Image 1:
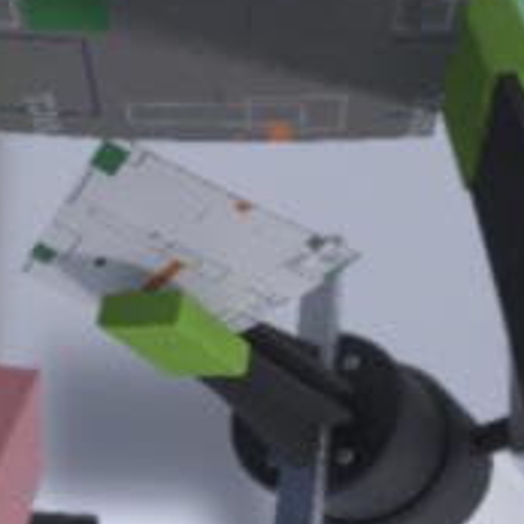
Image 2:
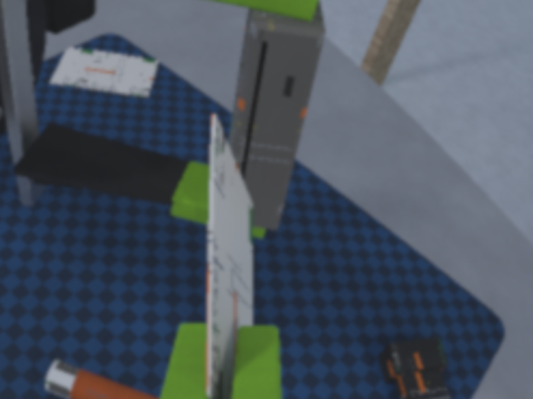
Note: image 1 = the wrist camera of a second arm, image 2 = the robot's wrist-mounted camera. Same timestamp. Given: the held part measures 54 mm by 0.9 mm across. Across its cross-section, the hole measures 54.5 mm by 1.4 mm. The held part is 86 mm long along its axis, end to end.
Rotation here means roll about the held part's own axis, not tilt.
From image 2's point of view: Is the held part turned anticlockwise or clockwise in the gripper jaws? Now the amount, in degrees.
8° anticlockwise
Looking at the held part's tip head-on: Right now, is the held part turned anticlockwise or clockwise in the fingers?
Clockwise
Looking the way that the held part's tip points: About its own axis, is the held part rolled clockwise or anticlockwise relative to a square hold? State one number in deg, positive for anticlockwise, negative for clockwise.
8
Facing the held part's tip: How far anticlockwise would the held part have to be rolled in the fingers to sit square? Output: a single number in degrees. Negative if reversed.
8
